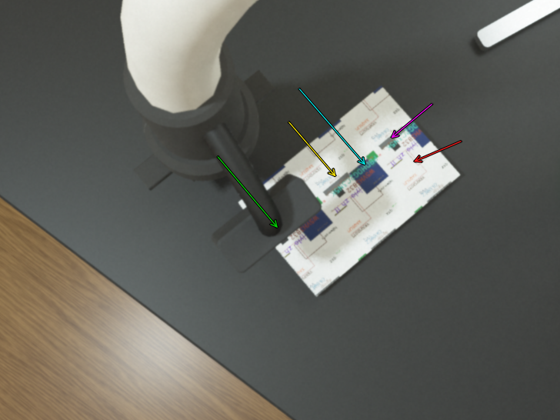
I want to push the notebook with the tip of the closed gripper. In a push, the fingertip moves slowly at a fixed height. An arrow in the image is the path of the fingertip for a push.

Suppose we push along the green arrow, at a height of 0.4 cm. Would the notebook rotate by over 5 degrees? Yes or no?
Yes
